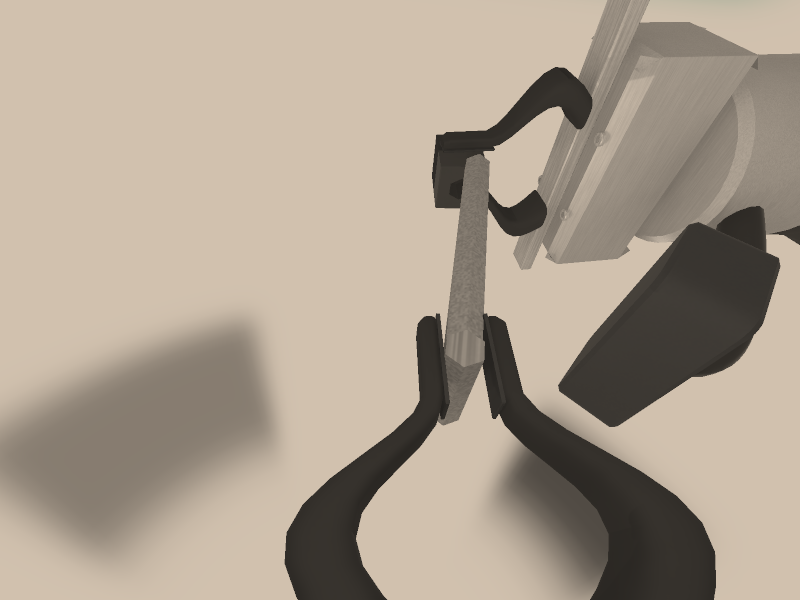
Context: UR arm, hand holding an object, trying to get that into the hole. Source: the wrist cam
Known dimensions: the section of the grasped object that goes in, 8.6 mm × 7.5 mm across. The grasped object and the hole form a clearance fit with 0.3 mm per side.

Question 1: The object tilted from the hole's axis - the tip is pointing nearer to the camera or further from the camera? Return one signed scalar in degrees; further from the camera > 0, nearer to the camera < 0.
4
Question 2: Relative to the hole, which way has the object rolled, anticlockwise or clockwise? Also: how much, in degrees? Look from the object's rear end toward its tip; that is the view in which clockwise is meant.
0°
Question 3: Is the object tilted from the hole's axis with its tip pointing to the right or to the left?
Right
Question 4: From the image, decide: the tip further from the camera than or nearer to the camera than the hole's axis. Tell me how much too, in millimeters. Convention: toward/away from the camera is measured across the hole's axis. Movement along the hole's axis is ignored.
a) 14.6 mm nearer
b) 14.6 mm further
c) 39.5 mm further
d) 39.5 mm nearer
a
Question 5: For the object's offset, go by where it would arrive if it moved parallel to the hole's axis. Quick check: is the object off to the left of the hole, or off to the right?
It's off to the right.
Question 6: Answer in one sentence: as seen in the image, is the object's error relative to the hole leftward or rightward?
Its error is rightward.
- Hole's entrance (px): [460, 189]
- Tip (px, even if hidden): [477, 165]
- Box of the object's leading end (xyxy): [466, 155, 487, 174]
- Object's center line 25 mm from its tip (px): [473, 211]
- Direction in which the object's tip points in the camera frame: [0.17, -0.76, 0.62]
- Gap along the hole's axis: 10.2 mm
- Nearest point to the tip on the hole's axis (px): [463, 205]
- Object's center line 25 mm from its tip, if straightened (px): [489, 212]
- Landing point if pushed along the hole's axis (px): [473, 149]
